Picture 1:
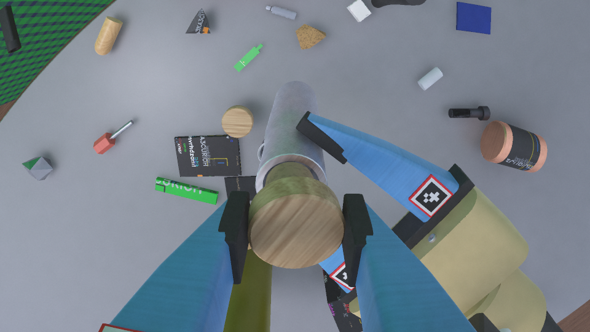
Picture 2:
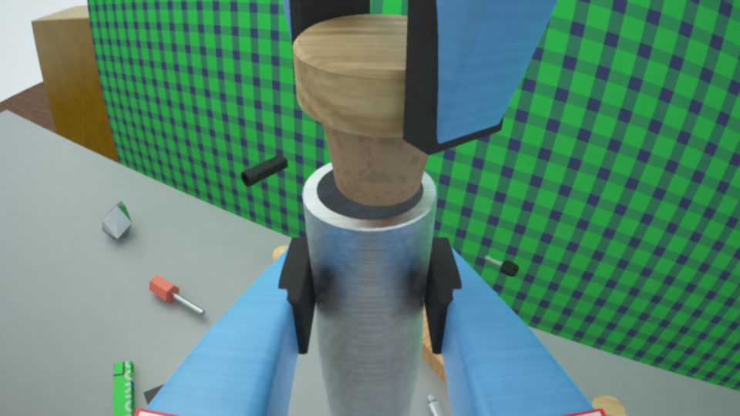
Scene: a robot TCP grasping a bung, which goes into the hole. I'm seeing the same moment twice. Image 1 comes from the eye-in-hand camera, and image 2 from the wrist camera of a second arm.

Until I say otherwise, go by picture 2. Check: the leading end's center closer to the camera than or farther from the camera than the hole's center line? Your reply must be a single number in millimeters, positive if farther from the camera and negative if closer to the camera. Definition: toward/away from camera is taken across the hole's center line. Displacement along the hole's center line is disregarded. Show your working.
Picture 2: leading end at (378, 177), hole at (370, 187)
Picture 1: leading end at (289, 182), hole at (291, 187)
Let g be the gap along the axis, d the offset away from picture 2's camera, and s the offset to the right in picture 2
s ≈ 1.9 mm
In picture 2 it looks 2.4 mm out along the axis: 0.84 g + 0.55 d - 0.01 s = 2.4
In picture 1 it looks -0.8 mm across the axis (right is positive): -0.84 d + 0.55 s = -0.8
Solving: g = 1.4 mm, d = 2.2 mm
Answer: 2.2
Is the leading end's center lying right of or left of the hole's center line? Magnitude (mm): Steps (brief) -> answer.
Leading end at (378, 177), hole at (370, 187)
Gap along the axis ≈ 1.4 mm
Pushed straight in, it lands at (378, 182)
Its miss has a component of 8.1 px right
Scale that way ≈ 4.28 px/mm
Offset = 8.1 / 4.28 = 1.9 mm
Answer: right, 1.9 mm
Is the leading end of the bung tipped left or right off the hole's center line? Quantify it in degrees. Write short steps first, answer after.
Leading end at (378, 177)
30 mm back along its center line: (382, 56)
If it were straight, that would be at (379, 50)
The difference has a component of 2.3 px right
At about 5.09 px/mm, that's 2.3 / 5.09 = 0.5 mm
Its back end leans asin(0.5 / 30) = 1° that way, so its leading end points left
Answer: left, 1 degree
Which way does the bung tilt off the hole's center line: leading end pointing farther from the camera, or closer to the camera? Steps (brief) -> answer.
If it were straight, the bung would be seen about 58° from end-on
It's seen about 51° from end-on
Its back end leans 58 - 51 = 7° closer to the camera, so its leading end points farther from the camera
Answer: farther
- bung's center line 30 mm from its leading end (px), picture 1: (296, 229)
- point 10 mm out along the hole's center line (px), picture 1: (290, 199)
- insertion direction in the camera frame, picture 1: [0.02, -0.44, 0.90]
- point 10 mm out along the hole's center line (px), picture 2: (370, 148)
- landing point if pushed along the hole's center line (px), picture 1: (289, 181)
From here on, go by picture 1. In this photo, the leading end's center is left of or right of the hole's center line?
left
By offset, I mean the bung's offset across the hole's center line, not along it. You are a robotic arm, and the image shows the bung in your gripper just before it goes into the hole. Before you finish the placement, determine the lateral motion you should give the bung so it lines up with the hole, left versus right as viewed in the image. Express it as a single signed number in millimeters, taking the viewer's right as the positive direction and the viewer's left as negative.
+0.8 mm
